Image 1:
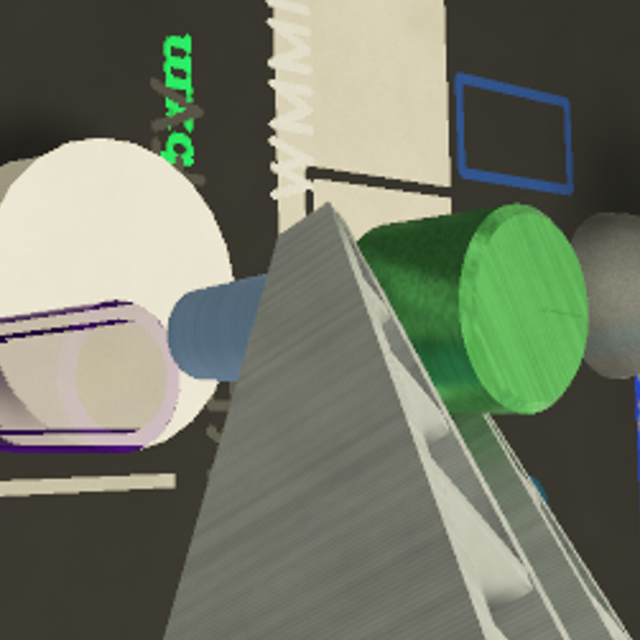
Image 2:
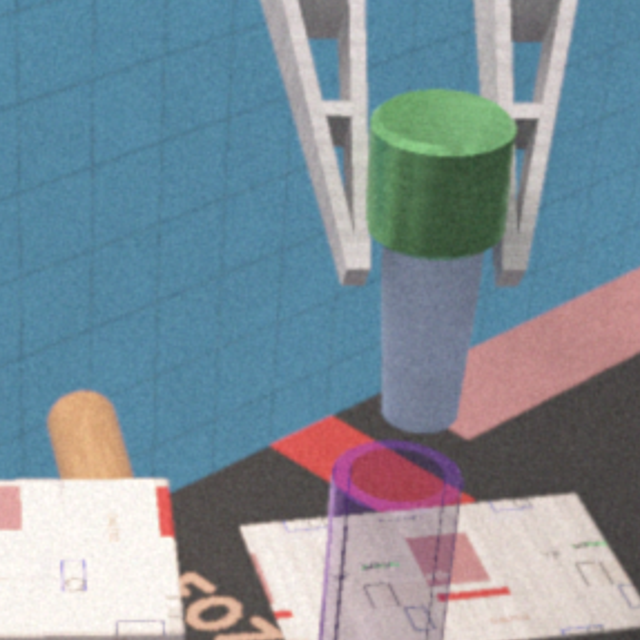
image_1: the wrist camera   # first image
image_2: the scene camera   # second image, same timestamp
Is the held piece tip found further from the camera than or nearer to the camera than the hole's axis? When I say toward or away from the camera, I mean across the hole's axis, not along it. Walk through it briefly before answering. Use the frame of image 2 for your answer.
Image 2: tip at (420, 412), hole at (397, 474)
Image 1: tip at (201, 334), hole at (122, 376)
Let g be the gap along the axis, d the offset away from image 2's camera, and s the offset to the right in image 2
s ≈ 2.3 mm
In image 2 it looks 9.2 mm out along the axis: 0.84 g + 0.55 d = 9.2
In image 1 it looks 9.8 mm out along the axis: 0.6 g - 0.65 d - 0.47 s = 9.8
Solving: g = 13.7 mm, d = -4.1 mm
So: nearer
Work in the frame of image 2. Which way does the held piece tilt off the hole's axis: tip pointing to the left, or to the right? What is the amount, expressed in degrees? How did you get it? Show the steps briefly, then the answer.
Tip at (420, 412)
30 mm back along its center line: (434, 225)
If it were straight, that would be at (440, 225)
The difference has a component of 5.7 px to the left
At about 7.38 px/mm, that's 5.7 / 7.38 = 0.8 mm
Its back end leans asin(0.8 / 30) = 2° that way, so its tip points to the right
So: right, 2 degrees
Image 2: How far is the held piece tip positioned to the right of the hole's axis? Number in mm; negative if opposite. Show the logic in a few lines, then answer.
Tip at (420, 412), hole at (397, 474)
Gap along the axis ≈ 13.7 mm
Pushed straight in, it lands at (411, 491)
Its miss has a component of 15.5 px to the right
Scale that way ≈ 6.77 px/mm
Offset = 15.5 / 6.77 = 2.3 mm
So: 2.3
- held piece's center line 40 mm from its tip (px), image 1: (480, 312)
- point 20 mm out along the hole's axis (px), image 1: (226, 368)
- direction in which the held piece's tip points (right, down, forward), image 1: [-0.61, 0.05, 0.79]
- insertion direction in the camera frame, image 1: [-0.59, 0.06, 0.80]
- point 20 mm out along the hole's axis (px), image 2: (409, 359)
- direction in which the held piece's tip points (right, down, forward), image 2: [-0.01, 0.81, 0.59]
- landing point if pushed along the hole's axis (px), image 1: (132, 342)
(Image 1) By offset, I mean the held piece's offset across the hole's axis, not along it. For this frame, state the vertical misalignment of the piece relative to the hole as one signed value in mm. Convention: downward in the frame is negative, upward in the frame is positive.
+4.2 mm
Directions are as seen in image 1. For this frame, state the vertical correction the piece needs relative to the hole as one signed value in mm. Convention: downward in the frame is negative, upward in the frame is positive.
-4.2 mm
